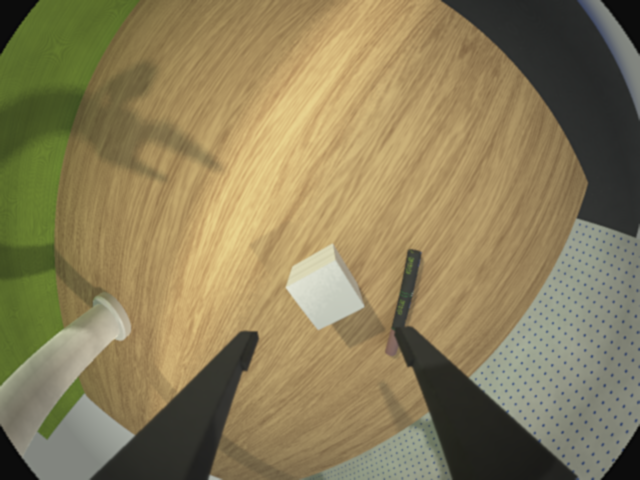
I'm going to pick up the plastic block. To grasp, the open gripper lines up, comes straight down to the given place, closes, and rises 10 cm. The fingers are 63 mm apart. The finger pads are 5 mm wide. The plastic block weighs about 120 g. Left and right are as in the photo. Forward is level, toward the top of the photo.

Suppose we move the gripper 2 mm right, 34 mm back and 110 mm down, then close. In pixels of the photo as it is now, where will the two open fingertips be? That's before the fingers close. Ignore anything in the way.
(293, 291) and (359, 289)

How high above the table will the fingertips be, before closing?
36 mm

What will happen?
It's held firmly, and lifts cleanly.

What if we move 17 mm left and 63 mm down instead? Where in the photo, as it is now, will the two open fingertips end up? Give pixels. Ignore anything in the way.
(258, 278) and (346, 276)

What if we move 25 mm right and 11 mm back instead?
(311, 354) and (434, 343)
